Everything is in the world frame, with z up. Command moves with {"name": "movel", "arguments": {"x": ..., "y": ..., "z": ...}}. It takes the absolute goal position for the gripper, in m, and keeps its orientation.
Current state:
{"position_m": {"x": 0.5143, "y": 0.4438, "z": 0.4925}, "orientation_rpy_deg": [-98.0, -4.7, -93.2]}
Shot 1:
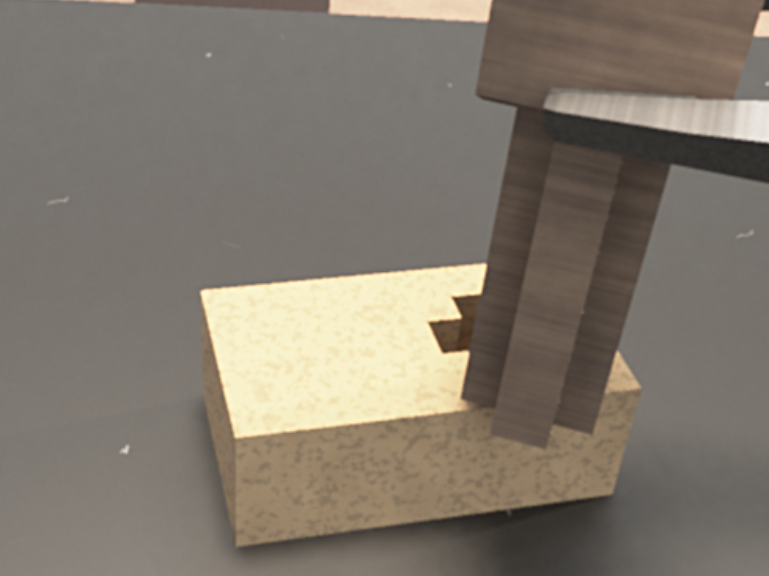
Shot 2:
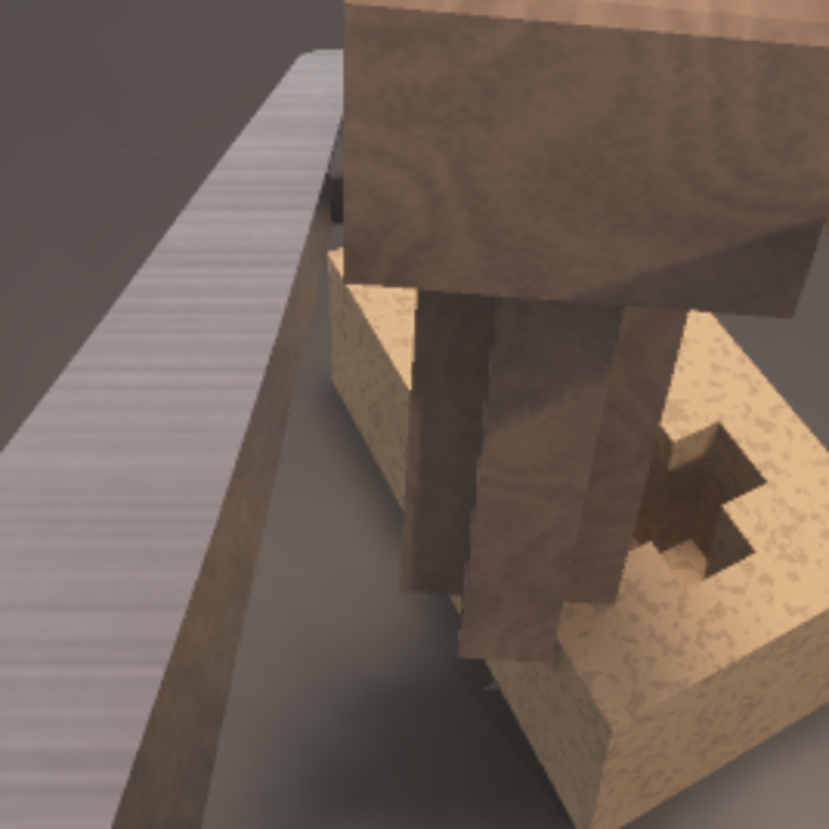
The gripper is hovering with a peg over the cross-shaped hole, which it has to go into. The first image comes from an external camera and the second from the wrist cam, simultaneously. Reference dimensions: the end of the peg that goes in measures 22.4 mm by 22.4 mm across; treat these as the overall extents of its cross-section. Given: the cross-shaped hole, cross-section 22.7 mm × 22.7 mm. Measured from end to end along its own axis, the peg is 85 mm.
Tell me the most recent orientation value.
[-98.0, -4.7, -93.2]
